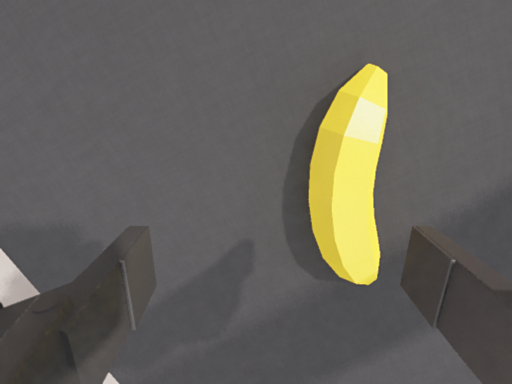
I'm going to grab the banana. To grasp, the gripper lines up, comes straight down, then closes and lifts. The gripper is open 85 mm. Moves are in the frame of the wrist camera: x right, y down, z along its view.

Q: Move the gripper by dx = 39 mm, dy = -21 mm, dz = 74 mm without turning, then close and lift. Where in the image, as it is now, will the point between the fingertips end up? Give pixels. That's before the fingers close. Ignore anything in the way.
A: [335, 193]

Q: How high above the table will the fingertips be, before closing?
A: 4 mm

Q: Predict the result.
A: It's held firmly, and lifts cleanly.

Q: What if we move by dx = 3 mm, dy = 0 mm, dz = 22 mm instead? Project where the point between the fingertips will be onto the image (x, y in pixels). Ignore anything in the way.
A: [283, 245]

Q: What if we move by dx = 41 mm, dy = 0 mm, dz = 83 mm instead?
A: [335, 227]

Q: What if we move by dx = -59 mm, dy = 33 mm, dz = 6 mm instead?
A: [114, 344]

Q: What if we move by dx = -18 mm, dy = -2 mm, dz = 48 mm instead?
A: [235, 231]

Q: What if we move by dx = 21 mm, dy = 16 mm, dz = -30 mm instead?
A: [382, 353]

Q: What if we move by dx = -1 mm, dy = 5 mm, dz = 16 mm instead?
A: [274, 261]

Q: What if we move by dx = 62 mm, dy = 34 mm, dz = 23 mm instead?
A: [424, 326]

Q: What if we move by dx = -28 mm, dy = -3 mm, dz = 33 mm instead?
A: [211, 233]
